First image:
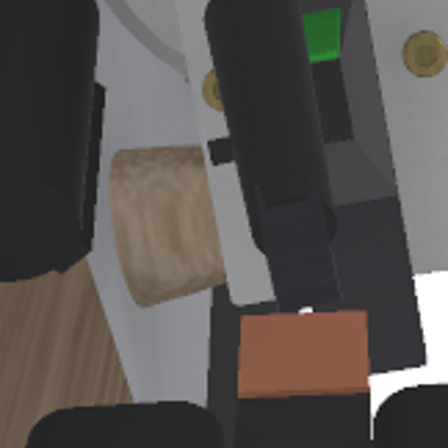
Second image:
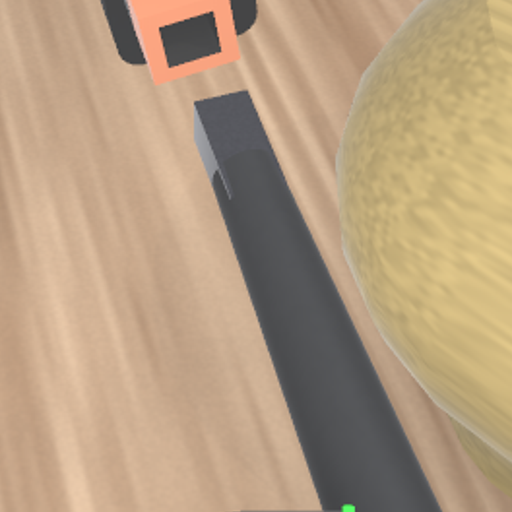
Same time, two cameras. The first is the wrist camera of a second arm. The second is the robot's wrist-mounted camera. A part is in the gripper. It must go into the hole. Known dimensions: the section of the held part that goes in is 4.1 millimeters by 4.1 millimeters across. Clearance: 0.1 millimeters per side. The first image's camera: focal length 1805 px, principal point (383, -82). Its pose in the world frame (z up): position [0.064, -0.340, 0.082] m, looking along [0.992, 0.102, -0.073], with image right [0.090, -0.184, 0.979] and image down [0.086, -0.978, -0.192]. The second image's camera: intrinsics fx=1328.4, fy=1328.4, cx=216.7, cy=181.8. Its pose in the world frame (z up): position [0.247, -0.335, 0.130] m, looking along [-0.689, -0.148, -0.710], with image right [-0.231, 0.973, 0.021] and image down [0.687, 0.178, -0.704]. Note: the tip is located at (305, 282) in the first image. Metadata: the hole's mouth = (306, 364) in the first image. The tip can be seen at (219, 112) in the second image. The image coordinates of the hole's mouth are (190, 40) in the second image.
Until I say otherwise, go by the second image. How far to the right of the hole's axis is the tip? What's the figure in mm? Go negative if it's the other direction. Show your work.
Tip at (219, 112), hole at (190, 40)
Gap along the axis ≈ 8.3 mm
Pushed straight in, it lands at (190, 40)
Its miss has a component of 0.5 px to the left
Scale that way ≈ 12.93 px/mm
Offset = 0.5 / 12.93 = 0.0 mm
So: 0.0
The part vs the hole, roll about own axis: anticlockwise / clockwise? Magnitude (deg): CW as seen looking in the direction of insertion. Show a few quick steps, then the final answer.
Across its tip, its midline runs from (192, 118) to (246, 106)
Matched to the hole, that would run from (193, 121) to (245, 104)
So it's rolled about 8° clockwise
So: 8° clockwise
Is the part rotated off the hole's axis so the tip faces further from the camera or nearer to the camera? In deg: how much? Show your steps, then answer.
Tip at (219, 112)
30 mm back along its center line: (368, 480)
If it were straight, that would be at (359, 457)
The difference has a component of 27.5 px further from the camera
At about 7.88 px/mm, that's 27.5 / 7.88 = 3.5 mm
Its tail end leans asin(3.5 / 30) = 7° that way, so its tip points nearer to the camera
So: 7° nearer
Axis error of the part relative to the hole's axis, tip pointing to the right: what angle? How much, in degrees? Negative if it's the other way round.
0
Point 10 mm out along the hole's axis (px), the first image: (306, 265)
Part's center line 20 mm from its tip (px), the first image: (273, 120)
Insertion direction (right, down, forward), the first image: [0.04, 0.39, -0.92]
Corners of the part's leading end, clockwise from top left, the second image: (192, 100), (247, 88), (245, 123), (192, 136)
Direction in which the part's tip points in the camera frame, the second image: [-0.30, -0.77, 0.56]
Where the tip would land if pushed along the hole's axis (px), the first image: (304, 364)
